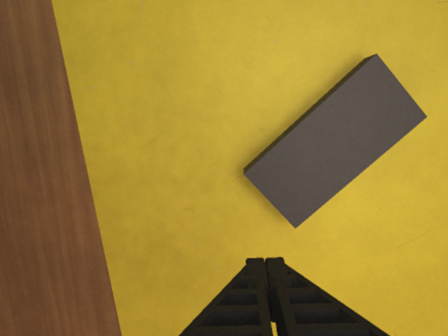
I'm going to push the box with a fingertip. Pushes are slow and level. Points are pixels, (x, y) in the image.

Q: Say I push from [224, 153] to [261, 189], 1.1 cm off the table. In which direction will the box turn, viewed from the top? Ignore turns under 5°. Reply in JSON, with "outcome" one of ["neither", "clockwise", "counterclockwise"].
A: {"outcome": "counterclockwise"}
